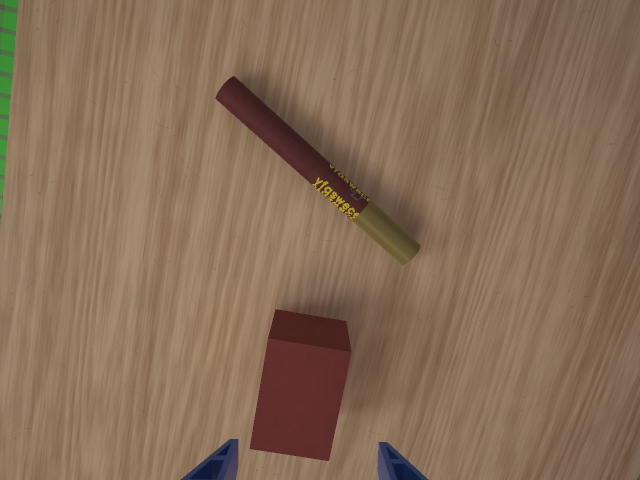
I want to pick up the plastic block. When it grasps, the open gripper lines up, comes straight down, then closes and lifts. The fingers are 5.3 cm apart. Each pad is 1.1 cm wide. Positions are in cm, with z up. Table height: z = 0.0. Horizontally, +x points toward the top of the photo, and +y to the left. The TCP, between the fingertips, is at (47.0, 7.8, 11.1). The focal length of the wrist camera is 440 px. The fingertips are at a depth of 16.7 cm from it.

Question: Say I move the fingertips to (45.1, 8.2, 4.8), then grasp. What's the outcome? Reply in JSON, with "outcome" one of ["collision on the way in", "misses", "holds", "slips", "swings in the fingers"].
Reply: {"outcome": "misses"}

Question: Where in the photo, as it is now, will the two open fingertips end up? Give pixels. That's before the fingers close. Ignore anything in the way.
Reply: (252, 402) and (352, 404)

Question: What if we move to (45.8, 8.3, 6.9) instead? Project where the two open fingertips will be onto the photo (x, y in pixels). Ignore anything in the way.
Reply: (242, 414) and (353, 416)
